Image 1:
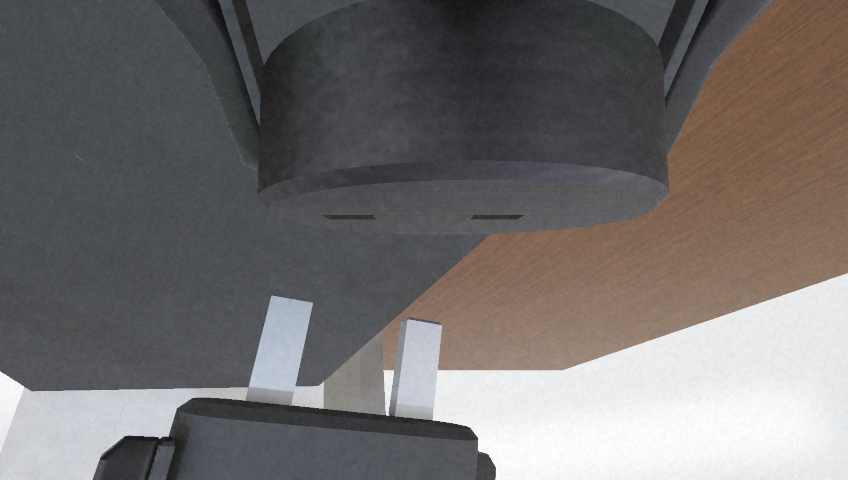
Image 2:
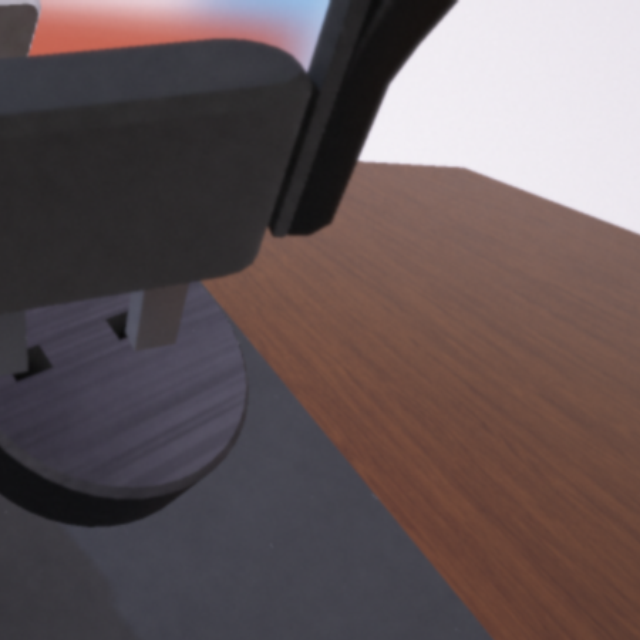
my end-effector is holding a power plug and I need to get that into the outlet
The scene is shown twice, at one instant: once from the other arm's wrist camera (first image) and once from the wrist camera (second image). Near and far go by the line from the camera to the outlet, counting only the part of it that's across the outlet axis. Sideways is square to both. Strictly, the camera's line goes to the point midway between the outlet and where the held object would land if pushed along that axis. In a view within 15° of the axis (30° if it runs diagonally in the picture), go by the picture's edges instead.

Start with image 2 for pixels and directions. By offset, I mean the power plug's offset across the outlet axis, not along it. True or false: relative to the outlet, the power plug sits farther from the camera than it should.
False

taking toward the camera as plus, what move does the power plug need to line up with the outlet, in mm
-13.1 mm

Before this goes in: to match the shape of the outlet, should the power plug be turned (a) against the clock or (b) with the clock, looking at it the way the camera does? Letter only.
a

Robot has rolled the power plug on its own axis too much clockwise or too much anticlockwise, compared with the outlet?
clockwise

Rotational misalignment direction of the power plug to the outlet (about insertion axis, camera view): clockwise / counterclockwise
clockwise

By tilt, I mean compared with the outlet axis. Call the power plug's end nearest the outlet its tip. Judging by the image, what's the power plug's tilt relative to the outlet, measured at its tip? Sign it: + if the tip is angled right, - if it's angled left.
16.8°

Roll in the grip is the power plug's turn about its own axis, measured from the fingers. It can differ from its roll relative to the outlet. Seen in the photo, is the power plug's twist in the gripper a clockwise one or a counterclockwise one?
It's a counterclockwise twist.

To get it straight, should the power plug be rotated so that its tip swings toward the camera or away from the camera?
Away from the camera

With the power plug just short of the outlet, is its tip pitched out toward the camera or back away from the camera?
Out toward the camera

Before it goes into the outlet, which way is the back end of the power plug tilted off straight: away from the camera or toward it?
The back end is tilted 3.3° away from the camera.
